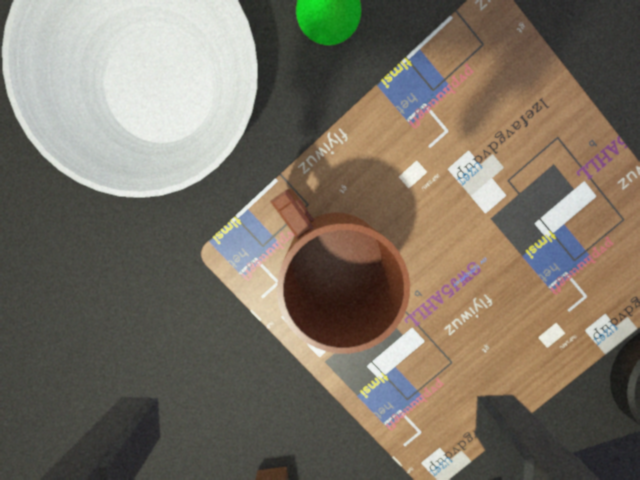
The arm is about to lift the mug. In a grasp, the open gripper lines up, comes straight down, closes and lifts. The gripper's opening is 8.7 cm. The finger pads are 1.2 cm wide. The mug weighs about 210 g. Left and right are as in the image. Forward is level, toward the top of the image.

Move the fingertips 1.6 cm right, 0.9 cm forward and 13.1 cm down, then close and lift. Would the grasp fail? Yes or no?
No

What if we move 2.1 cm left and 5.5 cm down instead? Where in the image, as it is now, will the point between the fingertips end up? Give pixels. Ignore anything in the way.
(267, 339)

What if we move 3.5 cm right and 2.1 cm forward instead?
(448, 343)

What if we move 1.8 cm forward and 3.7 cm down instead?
(317, 311)

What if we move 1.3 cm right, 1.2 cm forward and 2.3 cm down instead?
(358, 340)

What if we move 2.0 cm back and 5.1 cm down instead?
(317, 390)

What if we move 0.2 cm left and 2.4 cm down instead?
(310, 375)

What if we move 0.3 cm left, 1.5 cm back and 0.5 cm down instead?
(306, 454)
